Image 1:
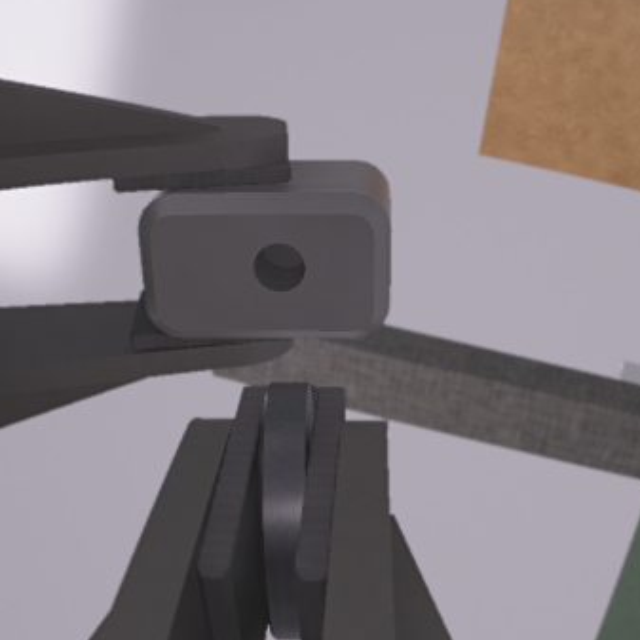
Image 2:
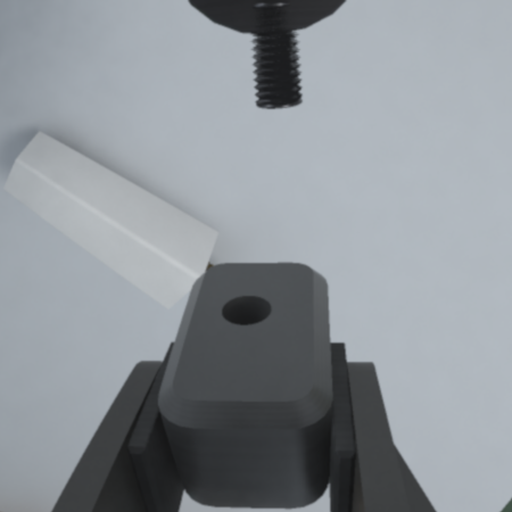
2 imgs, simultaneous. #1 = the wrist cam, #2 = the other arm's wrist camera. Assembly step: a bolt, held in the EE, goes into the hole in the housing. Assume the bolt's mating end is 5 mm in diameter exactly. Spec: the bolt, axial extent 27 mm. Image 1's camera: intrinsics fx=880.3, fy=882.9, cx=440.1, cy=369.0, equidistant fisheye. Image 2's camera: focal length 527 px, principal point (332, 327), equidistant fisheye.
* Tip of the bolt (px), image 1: (300, 405)
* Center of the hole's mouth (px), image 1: (279, 267)
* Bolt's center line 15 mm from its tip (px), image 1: (292, 496)
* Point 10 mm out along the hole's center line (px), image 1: (269, 304)
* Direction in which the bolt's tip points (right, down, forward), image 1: [-0.10, -0.43, 0.90]
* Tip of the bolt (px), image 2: (279, 104)
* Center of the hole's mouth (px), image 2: (246, 309)
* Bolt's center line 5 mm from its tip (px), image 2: (276, 57)
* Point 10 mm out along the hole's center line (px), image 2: (240, 234)
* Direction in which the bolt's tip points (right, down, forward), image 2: [0.03, 0.81, 0.59]
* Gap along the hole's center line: 23.1 mm
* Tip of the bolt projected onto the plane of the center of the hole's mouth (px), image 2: (283, 290)
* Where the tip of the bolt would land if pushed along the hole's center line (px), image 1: (316, 301)
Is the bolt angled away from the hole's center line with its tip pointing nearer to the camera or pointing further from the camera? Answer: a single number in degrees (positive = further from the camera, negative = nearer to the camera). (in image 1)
+4
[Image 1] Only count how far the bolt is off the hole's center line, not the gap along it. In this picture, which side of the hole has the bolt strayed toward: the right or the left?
It has strayed toward the right.
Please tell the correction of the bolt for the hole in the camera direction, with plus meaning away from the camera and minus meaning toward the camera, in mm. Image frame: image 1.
-3.1 mm
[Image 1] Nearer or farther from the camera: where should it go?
nearer
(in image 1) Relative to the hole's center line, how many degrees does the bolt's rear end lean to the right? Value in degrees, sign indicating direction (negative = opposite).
+1
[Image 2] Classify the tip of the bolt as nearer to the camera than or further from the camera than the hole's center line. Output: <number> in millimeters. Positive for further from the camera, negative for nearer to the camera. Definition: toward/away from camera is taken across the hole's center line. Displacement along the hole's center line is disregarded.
+3.7
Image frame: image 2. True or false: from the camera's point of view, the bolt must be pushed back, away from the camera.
False
